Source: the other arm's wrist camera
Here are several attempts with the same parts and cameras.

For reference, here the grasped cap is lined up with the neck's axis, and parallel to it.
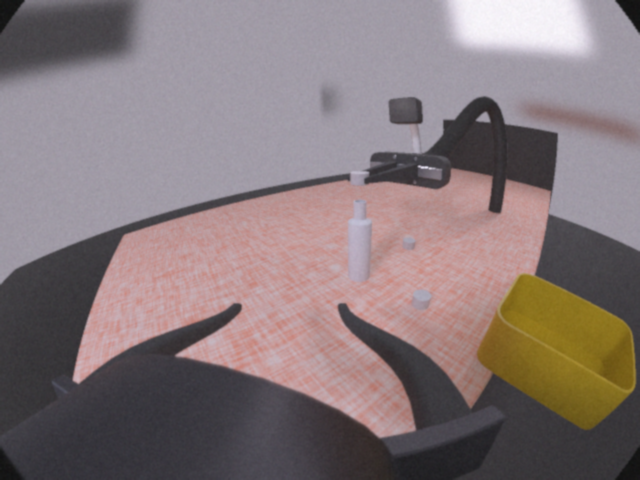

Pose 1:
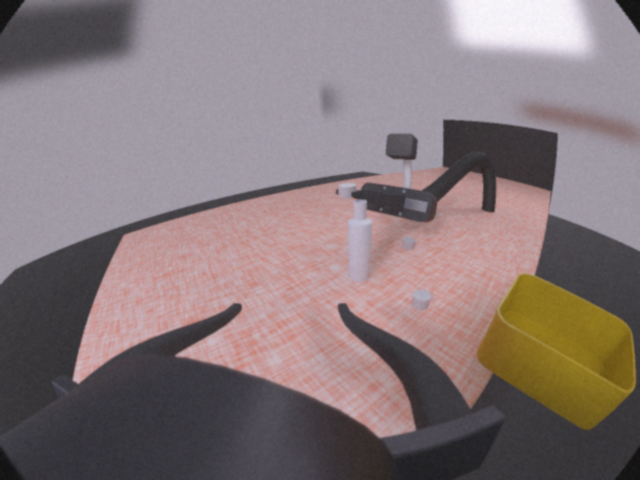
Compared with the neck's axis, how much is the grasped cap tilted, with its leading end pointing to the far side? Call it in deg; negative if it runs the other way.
2

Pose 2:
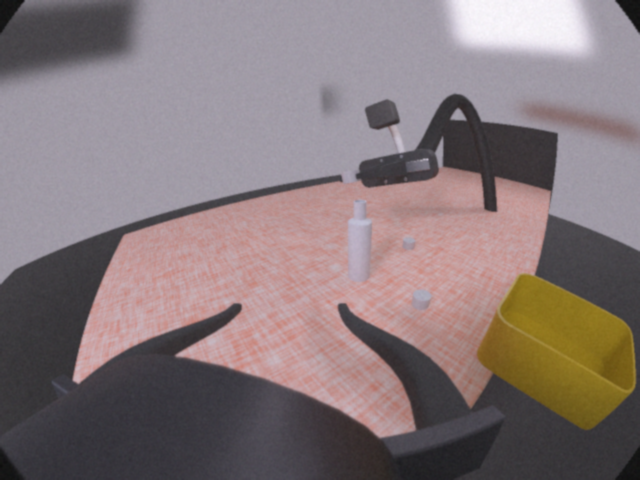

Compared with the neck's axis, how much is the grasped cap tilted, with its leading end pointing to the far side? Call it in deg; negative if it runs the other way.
-9

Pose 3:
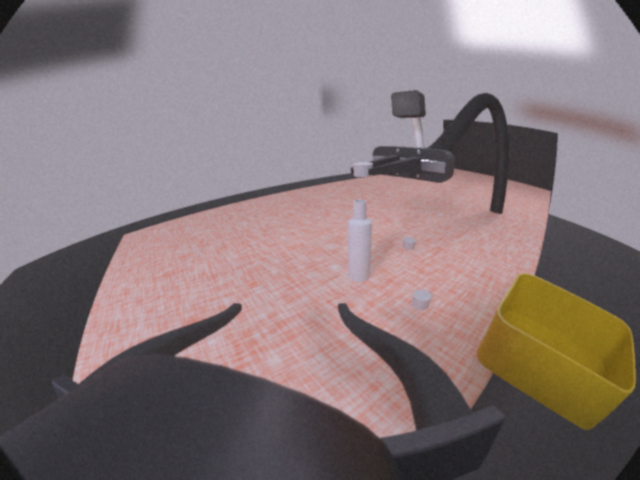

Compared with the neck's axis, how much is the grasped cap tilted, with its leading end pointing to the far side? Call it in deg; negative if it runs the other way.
2

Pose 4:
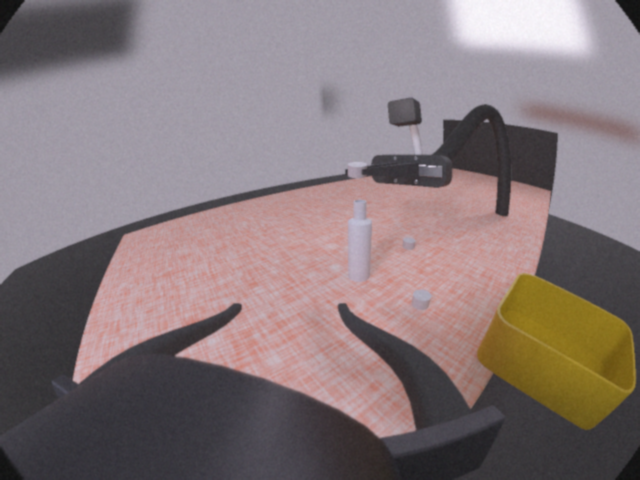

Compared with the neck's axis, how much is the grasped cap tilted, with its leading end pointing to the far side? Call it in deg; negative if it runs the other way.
9

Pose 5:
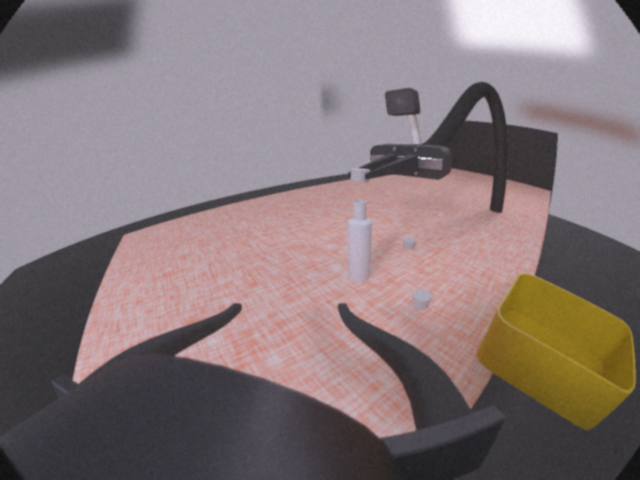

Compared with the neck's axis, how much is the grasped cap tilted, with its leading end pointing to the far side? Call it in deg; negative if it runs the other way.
-4

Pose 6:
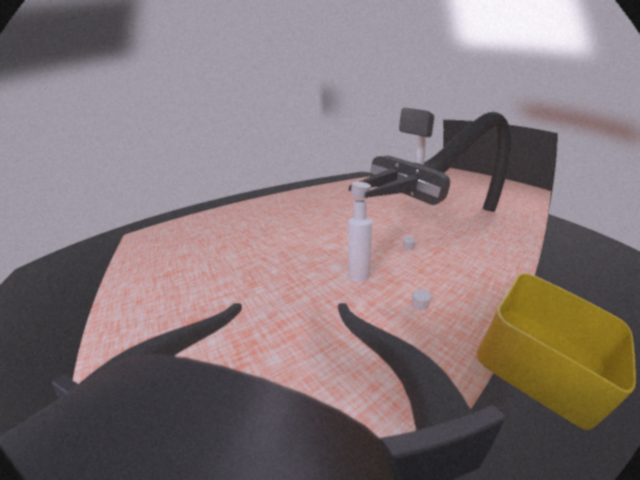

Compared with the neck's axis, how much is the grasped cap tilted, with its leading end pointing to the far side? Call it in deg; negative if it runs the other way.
6
